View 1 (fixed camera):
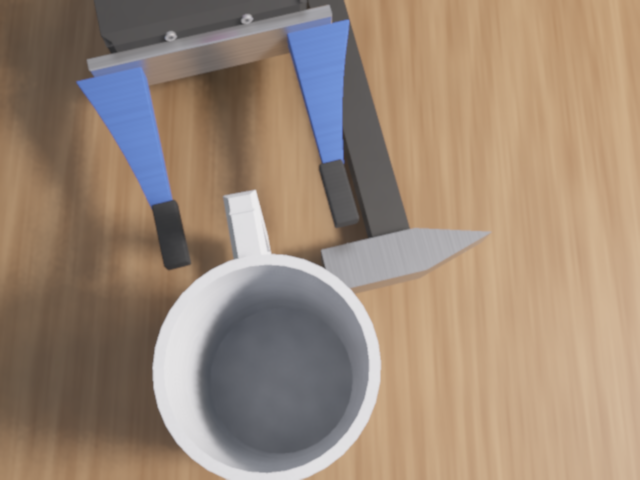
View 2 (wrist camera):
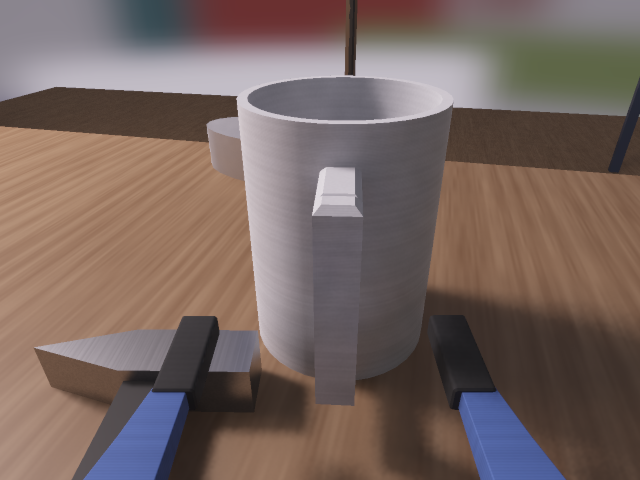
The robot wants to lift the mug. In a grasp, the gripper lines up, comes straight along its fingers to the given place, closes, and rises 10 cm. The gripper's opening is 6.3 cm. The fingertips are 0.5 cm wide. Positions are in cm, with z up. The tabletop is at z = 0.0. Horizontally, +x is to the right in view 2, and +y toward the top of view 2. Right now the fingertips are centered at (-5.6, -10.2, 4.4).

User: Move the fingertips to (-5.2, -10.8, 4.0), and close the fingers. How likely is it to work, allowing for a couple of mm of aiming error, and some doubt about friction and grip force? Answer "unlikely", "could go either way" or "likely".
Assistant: likely

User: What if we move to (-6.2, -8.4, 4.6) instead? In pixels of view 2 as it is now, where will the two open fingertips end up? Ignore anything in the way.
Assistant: (212, 283) and (400, 282)

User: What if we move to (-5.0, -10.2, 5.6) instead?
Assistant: (233, 291) and (453, 290)

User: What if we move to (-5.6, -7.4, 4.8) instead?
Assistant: (233, 262) and (412, 261)
